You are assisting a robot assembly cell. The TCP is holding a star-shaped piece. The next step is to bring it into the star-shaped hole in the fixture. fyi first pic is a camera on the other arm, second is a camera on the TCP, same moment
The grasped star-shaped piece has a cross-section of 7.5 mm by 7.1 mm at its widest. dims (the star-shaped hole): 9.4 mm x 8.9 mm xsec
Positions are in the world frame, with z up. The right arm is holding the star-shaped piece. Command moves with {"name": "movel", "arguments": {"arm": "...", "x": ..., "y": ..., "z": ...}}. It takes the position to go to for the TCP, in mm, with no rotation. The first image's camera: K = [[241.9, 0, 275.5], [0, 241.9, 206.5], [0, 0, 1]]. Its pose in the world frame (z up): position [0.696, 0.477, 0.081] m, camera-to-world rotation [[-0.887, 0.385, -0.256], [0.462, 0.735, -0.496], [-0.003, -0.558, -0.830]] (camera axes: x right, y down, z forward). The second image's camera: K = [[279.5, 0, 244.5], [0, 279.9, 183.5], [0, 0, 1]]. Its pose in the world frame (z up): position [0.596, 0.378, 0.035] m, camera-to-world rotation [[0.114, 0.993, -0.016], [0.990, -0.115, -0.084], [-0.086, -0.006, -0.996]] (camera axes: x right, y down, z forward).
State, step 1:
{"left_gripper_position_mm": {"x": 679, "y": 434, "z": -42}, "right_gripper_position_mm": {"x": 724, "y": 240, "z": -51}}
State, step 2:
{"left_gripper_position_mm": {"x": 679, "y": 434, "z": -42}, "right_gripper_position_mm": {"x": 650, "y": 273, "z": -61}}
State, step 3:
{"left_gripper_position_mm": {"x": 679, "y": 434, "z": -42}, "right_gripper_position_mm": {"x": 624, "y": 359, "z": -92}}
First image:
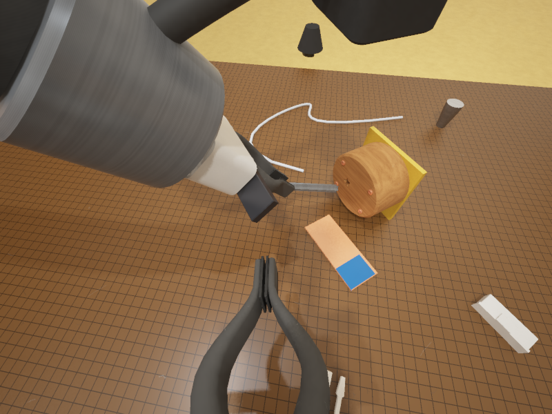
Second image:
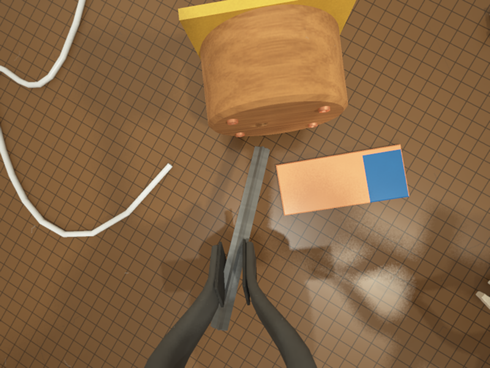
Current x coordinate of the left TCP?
679 mm
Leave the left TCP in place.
{"name": "movel", "arguments": {"arm": "left", "x": 679, "y": 434, "z": -42}}
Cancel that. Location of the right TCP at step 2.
{"x": 650, "y": 273, "z": -61}
